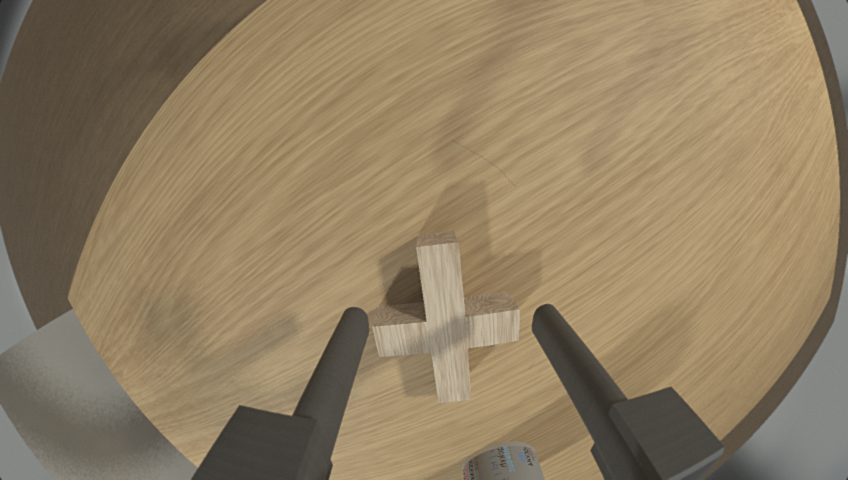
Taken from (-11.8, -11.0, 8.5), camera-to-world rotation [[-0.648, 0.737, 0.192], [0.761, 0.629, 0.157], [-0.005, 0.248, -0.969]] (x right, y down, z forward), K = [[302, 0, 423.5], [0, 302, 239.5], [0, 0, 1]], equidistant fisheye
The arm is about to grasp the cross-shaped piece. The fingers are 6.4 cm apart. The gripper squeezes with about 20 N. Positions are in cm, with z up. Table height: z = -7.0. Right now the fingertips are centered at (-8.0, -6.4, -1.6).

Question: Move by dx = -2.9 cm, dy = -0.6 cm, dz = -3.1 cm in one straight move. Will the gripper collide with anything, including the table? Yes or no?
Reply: No

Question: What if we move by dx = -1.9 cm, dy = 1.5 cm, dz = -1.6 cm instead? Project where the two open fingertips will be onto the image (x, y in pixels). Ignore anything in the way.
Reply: (430, 295) and (569, 291)
